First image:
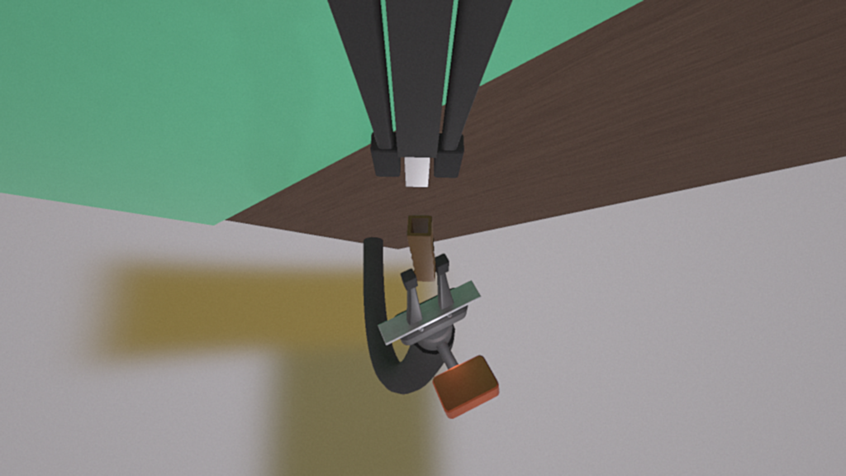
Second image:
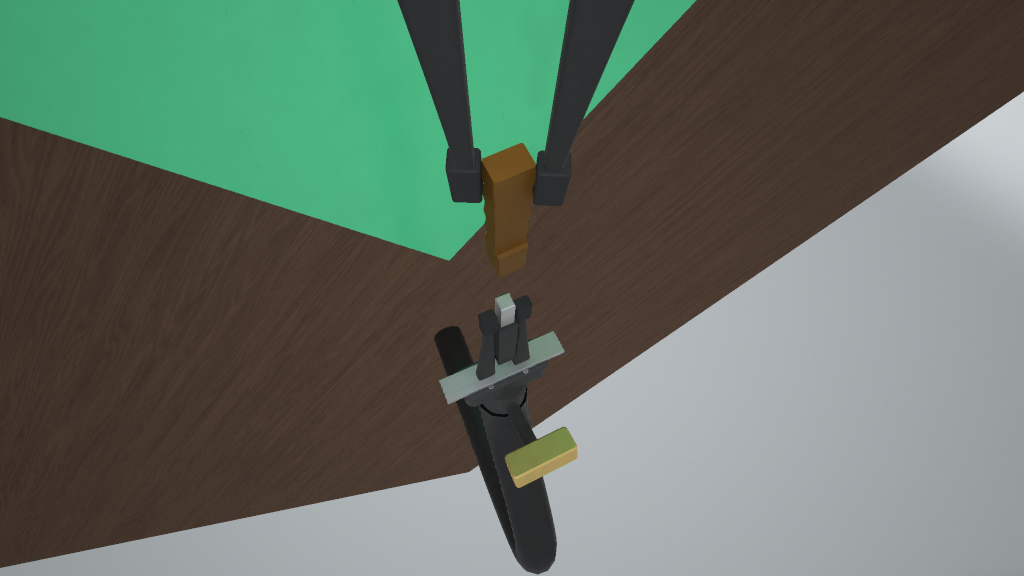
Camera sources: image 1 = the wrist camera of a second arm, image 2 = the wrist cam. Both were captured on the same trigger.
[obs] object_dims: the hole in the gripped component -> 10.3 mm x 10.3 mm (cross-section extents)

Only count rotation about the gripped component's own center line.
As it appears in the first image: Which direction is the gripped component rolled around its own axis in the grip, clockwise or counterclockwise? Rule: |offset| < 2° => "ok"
Clockwise

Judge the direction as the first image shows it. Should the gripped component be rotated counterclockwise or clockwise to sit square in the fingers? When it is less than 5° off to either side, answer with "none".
Counterclockwise
